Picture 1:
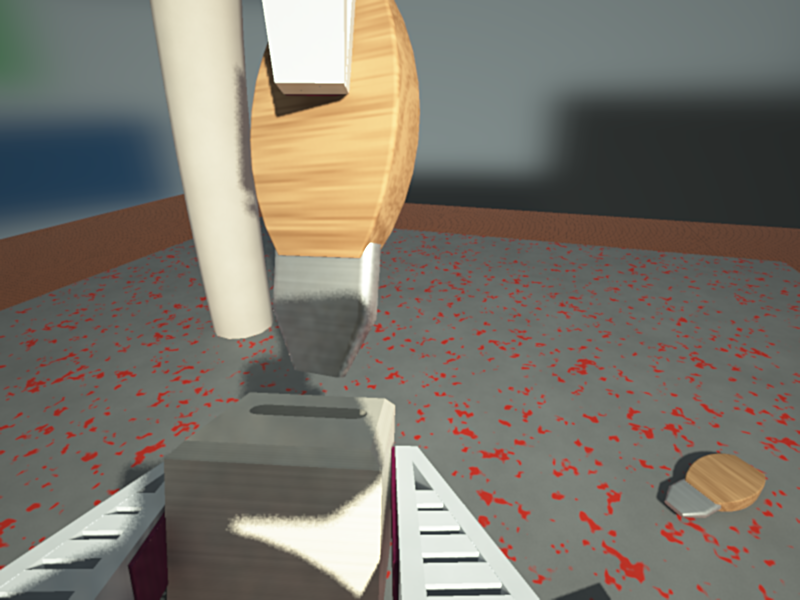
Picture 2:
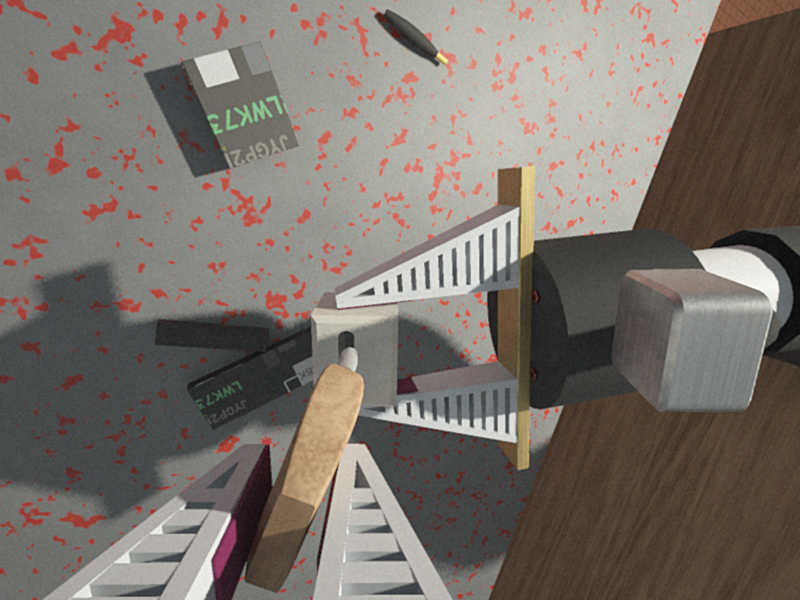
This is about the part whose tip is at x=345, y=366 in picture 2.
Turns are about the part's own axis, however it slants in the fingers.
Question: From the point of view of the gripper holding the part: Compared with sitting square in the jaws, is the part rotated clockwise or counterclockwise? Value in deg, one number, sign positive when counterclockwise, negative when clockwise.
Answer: -22
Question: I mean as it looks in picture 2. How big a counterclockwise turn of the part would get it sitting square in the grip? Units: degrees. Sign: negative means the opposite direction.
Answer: 22
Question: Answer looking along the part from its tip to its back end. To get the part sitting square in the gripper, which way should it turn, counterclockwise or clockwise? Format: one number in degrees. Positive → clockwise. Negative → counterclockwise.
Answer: 22
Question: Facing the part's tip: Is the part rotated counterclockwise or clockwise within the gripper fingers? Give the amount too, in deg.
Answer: counterclockwise, 22 degrees
